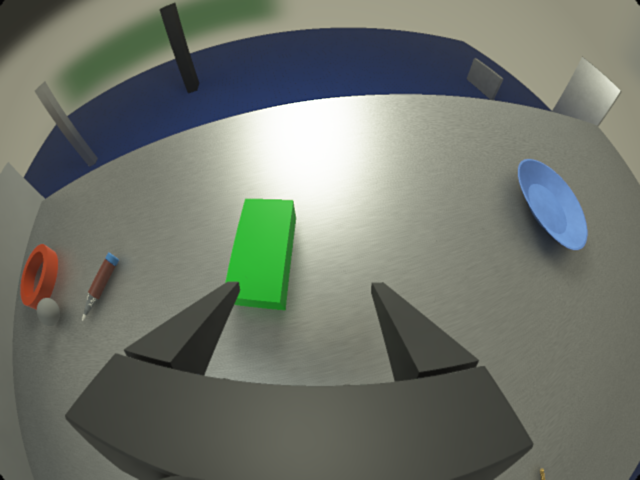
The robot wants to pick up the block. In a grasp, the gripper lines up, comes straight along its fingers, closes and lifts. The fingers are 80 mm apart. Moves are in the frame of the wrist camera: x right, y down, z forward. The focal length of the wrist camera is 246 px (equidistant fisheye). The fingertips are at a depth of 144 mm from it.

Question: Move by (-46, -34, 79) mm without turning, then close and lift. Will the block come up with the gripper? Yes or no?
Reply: Yes

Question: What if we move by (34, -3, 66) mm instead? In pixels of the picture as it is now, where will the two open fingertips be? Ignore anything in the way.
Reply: (302, 268) and (393, 267)

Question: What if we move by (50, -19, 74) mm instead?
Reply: (320, 250) and (407, 249)

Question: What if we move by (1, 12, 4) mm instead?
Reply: (244, 302) and (371, 304)
